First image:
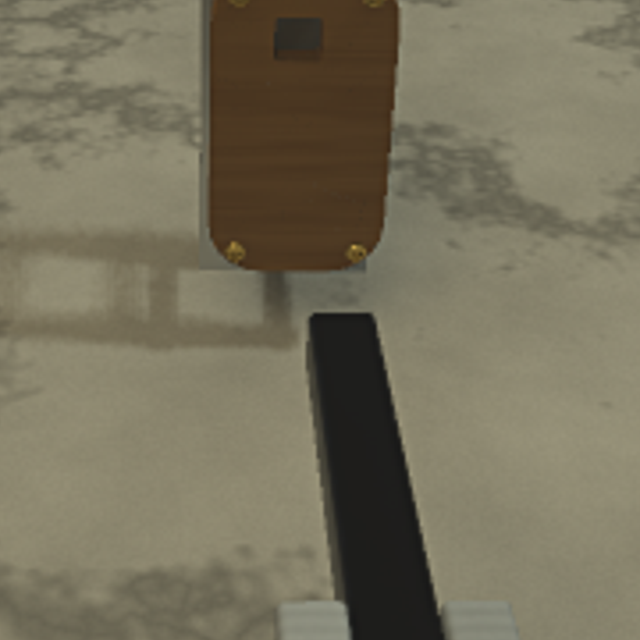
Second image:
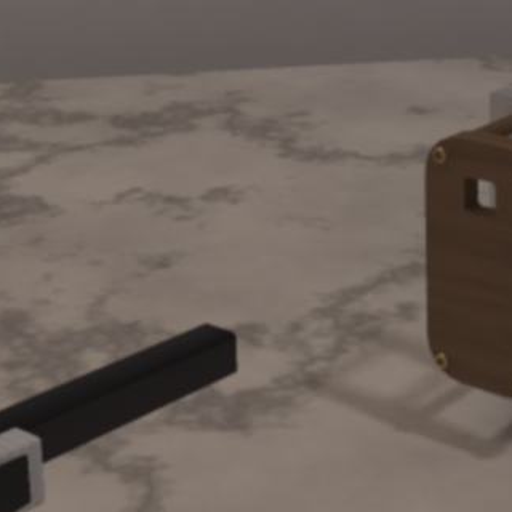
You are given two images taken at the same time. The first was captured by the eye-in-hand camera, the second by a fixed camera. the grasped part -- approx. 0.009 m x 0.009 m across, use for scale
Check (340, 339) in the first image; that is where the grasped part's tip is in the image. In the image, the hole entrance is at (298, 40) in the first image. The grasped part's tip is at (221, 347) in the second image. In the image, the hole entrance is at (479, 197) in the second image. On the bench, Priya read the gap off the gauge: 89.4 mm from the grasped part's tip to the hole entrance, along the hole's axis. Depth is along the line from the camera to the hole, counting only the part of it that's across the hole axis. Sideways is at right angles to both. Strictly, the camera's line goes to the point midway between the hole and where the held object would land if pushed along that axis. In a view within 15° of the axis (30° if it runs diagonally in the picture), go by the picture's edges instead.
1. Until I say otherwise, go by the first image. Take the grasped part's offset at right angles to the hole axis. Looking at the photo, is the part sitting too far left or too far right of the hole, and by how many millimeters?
Too far left, 1.0 mm
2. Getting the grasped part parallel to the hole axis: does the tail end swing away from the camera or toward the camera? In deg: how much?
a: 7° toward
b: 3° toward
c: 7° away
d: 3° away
d
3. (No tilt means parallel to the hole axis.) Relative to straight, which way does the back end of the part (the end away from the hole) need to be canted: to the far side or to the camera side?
Far side
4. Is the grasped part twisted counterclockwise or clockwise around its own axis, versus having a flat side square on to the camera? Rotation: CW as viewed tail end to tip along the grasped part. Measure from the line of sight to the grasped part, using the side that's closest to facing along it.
clockwise
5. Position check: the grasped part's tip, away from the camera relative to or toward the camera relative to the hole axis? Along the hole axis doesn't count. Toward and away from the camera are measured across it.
away
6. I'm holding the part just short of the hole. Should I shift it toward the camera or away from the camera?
I should shift it toward the camera.
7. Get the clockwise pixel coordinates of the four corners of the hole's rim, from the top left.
(275, 17), (324, 17), (322, 62), (273, 62)
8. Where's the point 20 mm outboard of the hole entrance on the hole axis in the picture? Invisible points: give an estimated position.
(306, 84)
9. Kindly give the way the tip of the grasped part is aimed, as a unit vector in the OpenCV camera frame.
[-0.03, -0.44, 0.90]
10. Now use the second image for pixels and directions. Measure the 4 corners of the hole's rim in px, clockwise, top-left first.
(463, 176), (495, 183), (494, 219), (463, 211)
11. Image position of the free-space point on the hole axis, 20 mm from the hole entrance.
(430, 221)
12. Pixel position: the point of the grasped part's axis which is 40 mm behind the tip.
(59, 420)
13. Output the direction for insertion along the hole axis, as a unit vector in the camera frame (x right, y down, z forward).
[0.53, -0.27, 0.80]
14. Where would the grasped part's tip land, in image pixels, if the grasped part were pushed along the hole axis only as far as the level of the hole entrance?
(478, 216)
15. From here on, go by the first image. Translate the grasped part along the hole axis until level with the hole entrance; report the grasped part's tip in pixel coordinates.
(297, 64)
